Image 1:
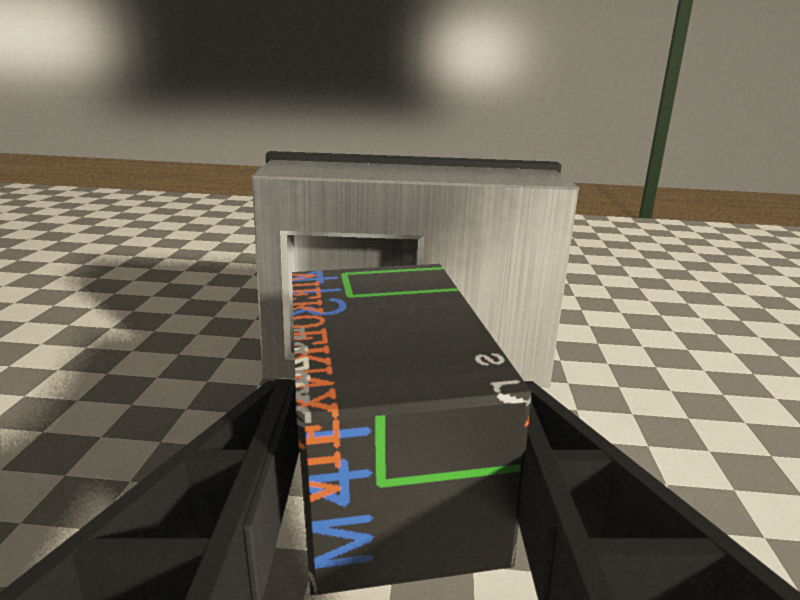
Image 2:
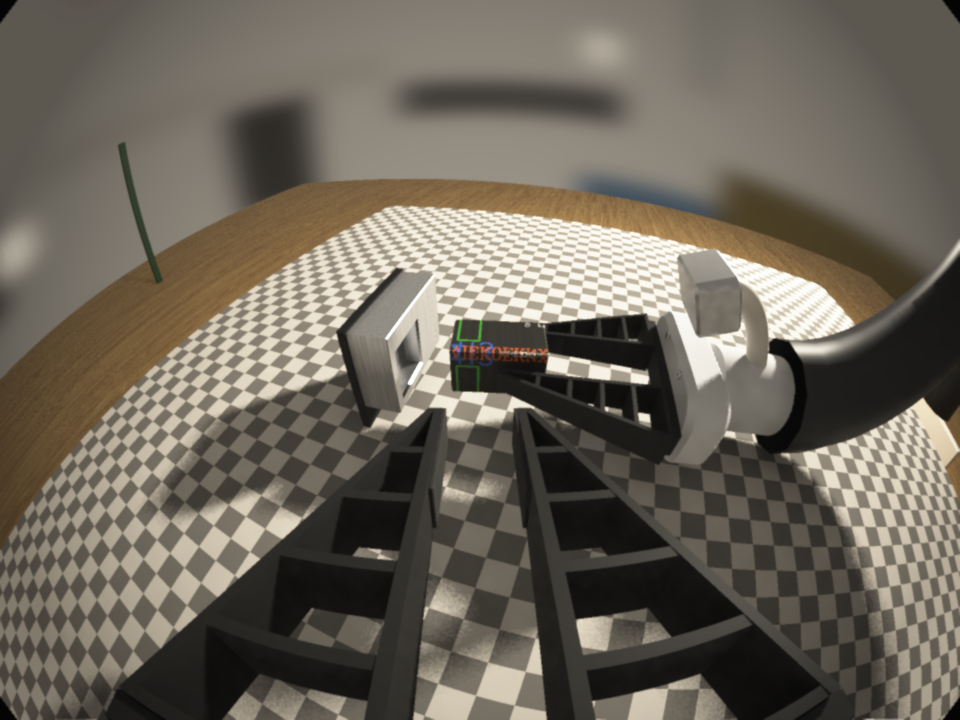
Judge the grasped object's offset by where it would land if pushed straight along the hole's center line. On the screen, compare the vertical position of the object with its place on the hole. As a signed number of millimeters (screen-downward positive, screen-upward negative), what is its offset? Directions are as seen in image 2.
-5.3 mm
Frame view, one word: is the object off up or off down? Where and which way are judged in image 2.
up
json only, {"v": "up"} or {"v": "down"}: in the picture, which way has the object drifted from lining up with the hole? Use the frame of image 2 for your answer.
{"v": "up"}
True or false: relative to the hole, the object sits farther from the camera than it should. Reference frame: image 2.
True
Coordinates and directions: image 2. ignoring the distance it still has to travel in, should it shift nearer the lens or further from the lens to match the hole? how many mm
nearer the lens, 2.2 mm
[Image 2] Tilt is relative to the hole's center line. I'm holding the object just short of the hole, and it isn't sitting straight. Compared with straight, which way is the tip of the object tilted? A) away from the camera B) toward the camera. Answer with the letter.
B
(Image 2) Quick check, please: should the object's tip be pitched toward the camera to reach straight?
No
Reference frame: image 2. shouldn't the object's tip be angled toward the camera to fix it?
no
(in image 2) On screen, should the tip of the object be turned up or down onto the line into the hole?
up
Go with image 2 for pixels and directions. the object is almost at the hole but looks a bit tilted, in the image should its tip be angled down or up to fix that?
its tip should be angled up.
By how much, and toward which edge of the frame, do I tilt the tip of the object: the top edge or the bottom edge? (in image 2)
6.1° toward the top edge
